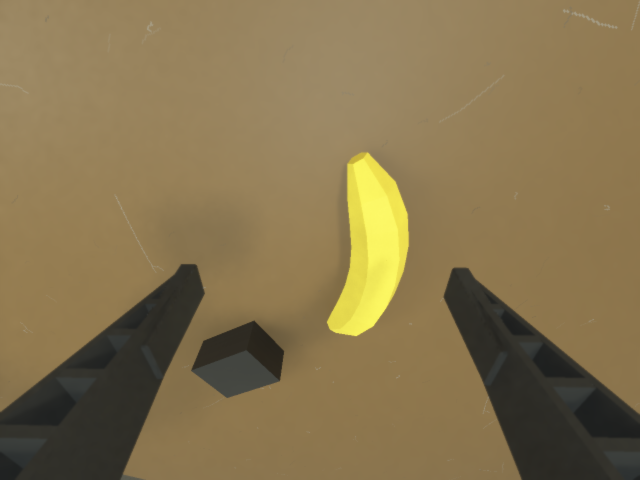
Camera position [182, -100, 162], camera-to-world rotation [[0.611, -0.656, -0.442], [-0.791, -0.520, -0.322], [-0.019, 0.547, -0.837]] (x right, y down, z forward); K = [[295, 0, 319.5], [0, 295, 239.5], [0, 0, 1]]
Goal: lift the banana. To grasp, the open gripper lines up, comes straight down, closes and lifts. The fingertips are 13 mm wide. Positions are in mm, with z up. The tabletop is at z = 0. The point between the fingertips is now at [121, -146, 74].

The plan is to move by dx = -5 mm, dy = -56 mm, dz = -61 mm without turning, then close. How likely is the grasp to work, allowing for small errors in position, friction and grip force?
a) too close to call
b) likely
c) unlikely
a

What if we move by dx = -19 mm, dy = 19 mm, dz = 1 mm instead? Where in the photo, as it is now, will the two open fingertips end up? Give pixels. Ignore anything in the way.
[136, 287] and [377, 290]

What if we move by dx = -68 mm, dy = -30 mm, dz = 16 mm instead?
[185, 415] and [385, 419]

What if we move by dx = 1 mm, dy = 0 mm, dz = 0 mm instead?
[202, 277] and [449, 281]

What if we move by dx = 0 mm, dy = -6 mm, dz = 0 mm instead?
[215, 286] and [456, 289]

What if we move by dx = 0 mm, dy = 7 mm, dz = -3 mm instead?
[187, 266] and [433, 269]

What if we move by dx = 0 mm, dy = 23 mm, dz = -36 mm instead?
[183, 205] and [388, 208]

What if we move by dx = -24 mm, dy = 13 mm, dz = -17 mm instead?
[167, 272] and [374, 275]

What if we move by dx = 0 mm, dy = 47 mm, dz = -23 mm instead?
[115, 186] and [351, 189]
